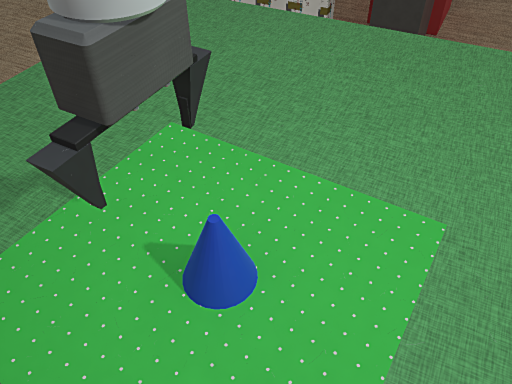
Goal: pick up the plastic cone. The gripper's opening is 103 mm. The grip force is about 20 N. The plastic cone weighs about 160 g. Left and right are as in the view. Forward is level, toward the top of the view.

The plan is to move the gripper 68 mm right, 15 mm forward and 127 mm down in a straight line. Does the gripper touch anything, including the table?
No
